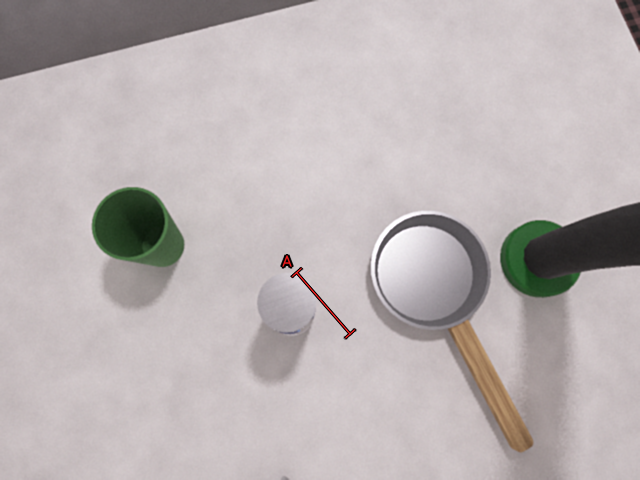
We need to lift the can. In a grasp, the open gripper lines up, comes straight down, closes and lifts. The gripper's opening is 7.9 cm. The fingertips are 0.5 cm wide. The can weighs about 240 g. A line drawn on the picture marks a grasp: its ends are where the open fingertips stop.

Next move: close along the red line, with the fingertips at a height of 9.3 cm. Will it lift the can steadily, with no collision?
No

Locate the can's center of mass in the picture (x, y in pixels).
(289, 307)
